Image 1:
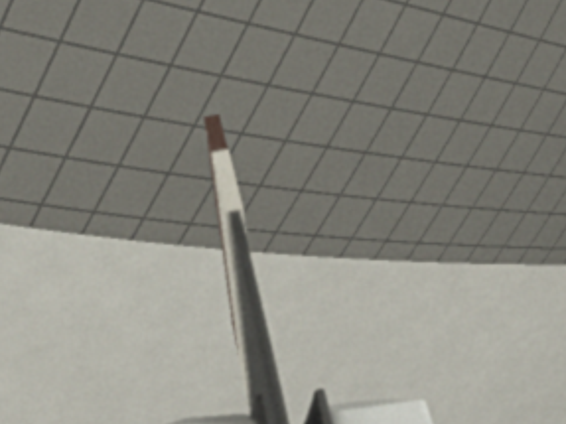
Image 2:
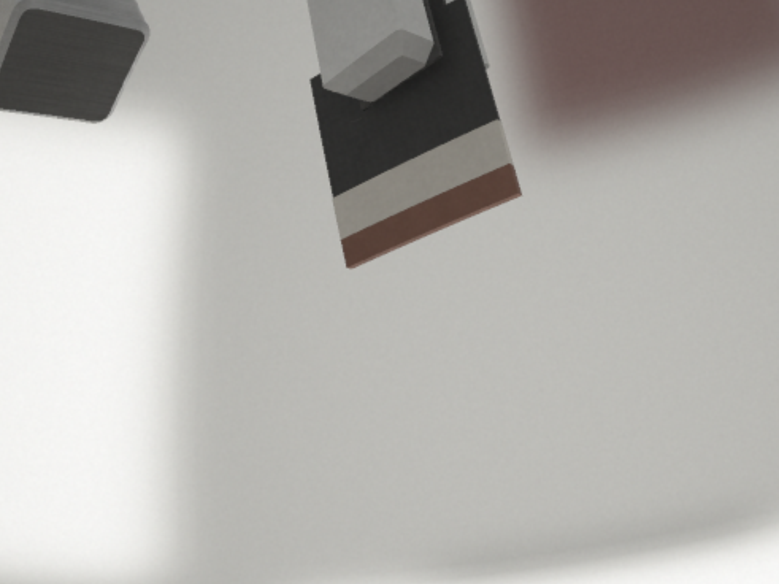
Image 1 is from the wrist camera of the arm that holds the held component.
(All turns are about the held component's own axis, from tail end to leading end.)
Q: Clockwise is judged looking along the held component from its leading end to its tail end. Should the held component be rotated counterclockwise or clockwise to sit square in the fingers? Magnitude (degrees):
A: Counterclockwise, 11.7 degrees

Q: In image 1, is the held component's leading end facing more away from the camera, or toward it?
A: Away
